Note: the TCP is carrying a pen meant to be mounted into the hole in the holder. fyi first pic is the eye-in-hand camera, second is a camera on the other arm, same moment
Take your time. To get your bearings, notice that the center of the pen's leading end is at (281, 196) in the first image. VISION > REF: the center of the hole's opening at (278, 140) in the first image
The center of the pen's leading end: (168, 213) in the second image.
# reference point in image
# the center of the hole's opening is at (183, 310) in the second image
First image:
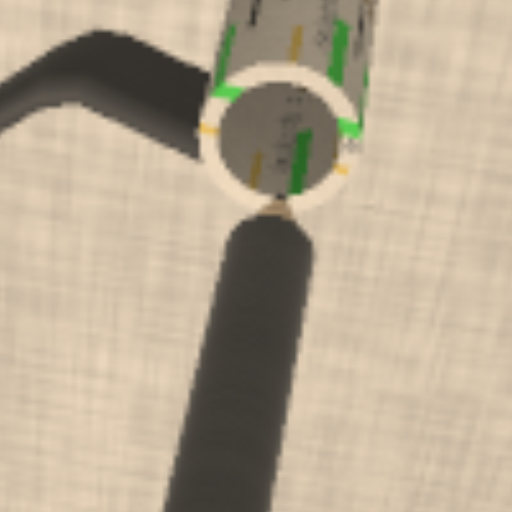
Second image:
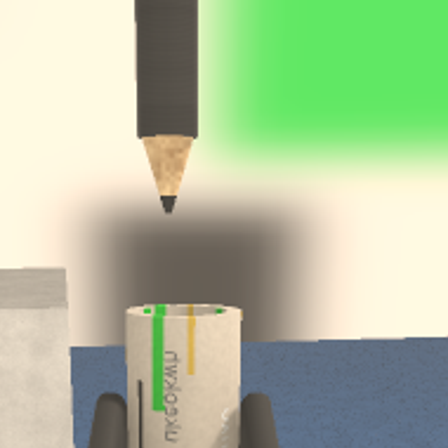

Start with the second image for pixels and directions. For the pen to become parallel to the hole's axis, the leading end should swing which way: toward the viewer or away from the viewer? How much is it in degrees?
1° toward
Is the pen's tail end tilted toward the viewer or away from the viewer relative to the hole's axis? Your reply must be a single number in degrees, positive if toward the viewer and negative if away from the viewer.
1
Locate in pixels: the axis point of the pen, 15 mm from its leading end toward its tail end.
(167, 91)
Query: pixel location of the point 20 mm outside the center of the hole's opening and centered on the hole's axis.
(183, 154)
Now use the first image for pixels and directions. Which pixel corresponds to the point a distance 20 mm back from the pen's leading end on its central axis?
(254, 325)
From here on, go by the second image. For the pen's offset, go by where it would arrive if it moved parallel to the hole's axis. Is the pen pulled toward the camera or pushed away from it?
pushed
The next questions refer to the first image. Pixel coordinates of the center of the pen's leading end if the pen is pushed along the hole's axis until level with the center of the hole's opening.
(293, 125)
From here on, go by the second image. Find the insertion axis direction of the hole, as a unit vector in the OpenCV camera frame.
[0.00, 0.97, 0.25]
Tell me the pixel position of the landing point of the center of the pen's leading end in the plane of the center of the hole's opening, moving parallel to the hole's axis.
(169, 309)
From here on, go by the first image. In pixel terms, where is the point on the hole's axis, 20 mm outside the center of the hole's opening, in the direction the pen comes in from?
(257, 258)
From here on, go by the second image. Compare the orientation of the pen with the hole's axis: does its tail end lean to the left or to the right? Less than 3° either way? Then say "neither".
neither
